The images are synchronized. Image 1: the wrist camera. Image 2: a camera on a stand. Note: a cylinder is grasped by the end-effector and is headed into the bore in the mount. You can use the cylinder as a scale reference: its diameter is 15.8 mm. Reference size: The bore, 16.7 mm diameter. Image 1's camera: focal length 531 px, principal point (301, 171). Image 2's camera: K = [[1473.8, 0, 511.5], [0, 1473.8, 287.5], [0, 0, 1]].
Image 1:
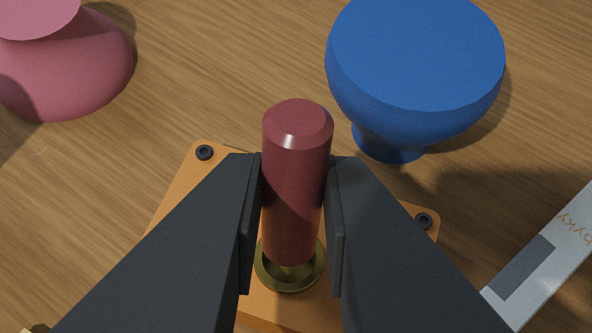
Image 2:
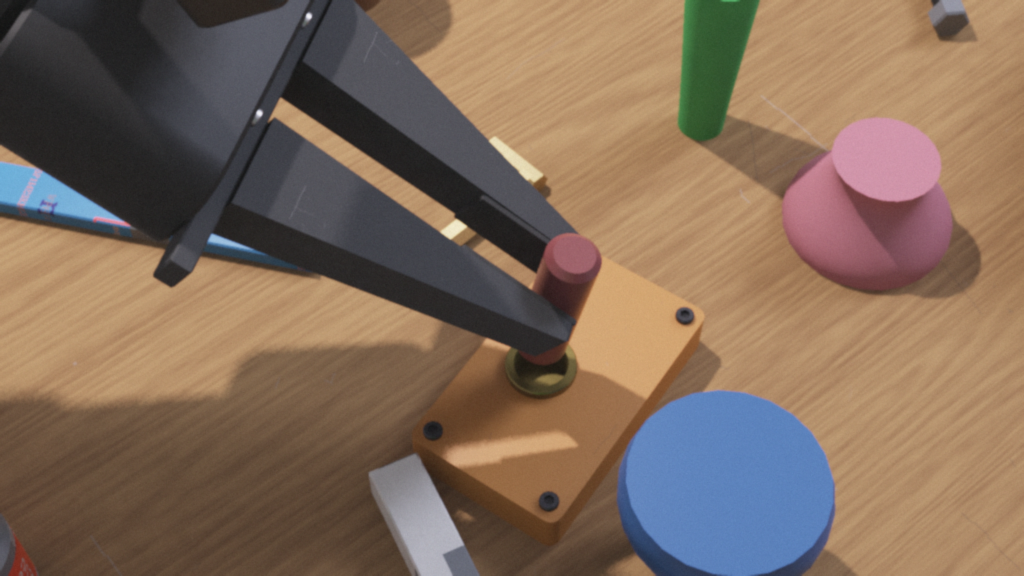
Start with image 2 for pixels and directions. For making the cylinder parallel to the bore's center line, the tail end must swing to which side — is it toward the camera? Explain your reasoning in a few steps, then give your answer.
Tip at (539, 344)
50 mm back along its center line: (573, 258)
If it were straight, that would be at (544, 244)
The difference has a component of 10.4 px toward the camera
At about 3.01 px/mm, that's 10.4 / 3.01 = 3.5 mm
Its tail end leans asin(3.5 / 50) = 4° that way, so its tip points away from the camera
So: no
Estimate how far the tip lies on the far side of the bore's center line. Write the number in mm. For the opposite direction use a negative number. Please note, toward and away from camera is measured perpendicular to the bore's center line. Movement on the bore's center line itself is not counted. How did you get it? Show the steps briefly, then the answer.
Image 2: tip at (539, 344), bore at (541, 362)
Image 1: tip at (288, 246), bore at (289, 256)
Let g be the gap along the axis, d the offset away from image 2's camera, and s the offset to the right in image 2
s ≈ -0.7 mm
In image 2 it looks 5.5 mm out along the axis: 0.53 g + 0.85 d = 5.5
In image 1 it looks -0.2 mm across the axis (right is positive): -0.98 d - 0.21 s = -0.2
Solving: g = 9.8 mm, d = 0.4 mm
So: 0.4
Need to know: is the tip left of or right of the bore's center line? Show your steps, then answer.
Tip at (539, 344), bore at (541, 362)
Gap along the axis ≈ 9.8 mm
Pushed straight in, it lands at (539, 361)
Its miss has a component of 2.2 px left
Scale that way ≈ 3.3 px/mm
Offset = 2.2 / 3.3 = 0.7 mm
So: left
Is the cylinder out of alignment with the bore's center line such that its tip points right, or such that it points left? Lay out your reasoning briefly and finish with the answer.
Tip at (539, 344)
50 mm back along its center line: (573, 258)
If it were straight, that would be at (544, 244)
The difference has a component of 29.8 px right
At about 3.72 px/mm, that's 29.8 / 3.72 = 8.0 mm
Its tail end leans asin(8.0 / 50) = 9° that way, so its tip points left
So: left
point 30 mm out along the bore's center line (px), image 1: (289, 213)
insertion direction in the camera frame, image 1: [-0.03, 0.51, 0.86]
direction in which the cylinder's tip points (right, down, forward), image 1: [-0.06, 0.65, 0.76]
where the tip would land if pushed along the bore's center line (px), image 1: (288, 258)
